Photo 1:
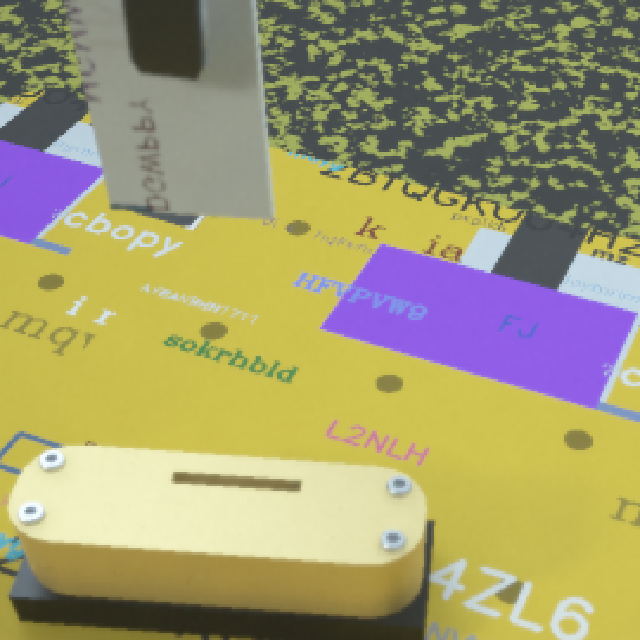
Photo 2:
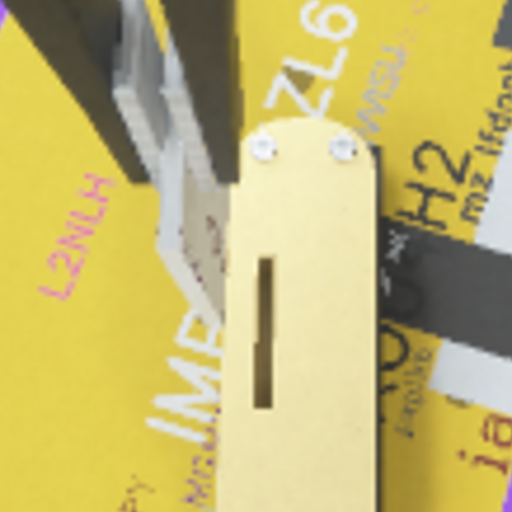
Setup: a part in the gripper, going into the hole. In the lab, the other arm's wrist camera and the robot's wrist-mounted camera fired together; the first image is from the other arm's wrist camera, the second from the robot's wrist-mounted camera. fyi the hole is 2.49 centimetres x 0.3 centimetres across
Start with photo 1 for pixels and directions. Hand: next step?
It's lined up and straight, so guide it straight in.
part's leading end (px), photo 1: (193, 211)
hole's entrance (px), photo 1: (236, 481)
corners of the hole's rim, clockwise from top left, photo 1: (173, 471), (302, 480), (300, 492), (170, 482)
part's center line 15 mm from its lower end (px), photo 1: (178, 115)
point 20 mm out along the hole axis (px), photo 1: (224, 404)
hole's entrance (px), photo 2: (264, 330)
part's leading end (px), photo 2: (220, 225)
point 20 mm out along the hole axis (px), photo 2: (252, 302)
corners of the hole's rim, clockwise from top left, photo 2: (257, 255), (276, 255), (271, 408), (252, 408)
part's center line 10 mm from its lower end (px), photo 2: (208, 199)
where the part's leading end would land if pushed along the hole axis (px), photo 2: (264, 330)
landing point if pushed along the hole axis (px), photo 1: (236, 481)
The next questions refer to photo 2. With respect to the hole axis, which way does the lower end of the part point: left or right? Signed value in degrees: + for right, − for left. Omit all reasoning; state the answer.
0
